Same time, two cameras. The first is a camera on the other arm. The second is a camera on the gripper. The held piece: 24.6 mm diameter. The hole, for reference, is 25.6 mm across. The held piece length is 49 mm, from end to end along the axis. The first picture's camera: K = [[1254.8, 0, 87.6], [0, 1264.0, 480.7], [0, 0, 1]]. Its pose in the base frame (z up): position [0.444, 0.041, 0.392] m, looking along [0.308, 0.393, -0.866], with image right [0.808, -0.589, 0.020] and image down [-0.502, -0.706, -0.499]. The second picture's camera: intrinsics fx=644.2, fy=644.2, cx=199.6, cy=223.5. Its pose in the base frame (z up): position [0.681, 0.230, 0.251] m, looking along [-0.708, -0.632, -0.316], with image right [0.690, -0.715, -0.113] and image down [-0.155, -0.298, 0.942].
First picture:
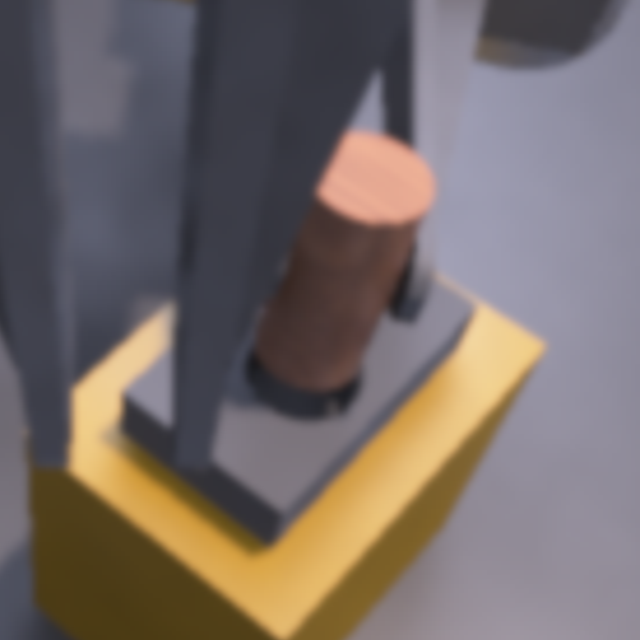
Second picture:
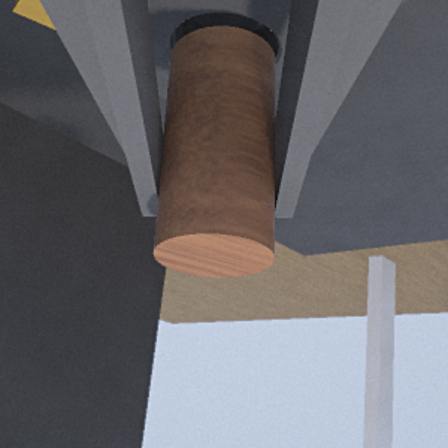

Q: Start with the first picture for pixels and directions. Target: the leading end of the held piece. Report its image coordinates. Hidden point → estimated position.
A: (308, 346)
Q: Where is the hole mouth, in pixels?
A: (304, 371)
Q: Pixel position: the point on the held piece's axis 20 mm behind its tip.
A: (331, 283)
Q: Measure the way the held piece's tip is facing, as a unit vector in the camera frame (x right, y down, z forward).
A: [-0.10, 0.56, 0.82]
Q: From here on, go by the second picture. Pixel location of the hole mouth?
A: (225, 48)
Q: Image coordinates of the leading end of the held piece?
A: (222, 62)
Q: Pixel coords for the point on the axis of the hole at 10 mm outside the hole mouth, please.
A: (221, 84)
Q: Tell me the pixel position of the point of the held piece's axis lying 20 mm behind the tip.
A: (219, 135)
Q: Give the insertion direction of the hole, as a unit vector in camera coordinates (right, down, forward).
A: [0.11, -0.94, 0.32]
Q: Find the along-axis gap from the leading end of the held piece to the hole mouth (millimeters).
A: 6
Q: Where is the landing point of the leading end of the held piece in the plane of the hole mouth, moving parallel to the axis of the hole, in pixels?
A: (225, 41)
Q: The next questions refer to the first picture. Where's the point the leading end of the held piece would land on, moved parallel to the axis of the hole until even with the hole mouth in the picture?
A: (304, 360)
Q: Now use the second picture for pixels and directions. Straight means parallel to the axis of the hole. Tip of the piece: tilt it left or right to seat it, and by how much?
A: Right by 3°
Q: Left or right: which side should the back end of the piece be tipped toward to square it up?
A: Left
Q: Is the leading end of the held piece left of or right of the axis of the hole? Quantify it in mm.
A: 0 mm
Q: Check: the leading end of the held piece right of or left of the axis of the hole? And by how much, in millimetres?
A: 0 mm
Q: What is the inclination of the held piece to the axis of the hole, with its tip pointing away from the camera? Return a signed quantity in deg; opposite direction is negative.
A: 5
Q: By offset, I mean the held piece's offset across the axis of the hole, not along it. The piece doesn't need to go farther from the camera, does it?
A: Yes, it does.
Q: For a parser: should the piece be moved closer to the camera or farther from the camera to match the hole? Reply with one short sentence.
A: It should be moved farther from the camera.
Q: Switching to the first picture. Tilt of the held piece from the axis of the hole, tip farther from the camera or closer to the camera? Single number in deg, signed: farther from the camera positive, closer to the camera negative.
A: -6
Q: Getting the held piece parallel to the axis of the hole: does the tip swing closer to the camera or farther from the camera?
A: farther
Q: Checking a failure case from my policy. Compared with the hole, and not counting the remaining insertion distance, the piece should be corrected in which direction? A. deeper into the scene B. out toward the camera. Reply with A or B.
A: B
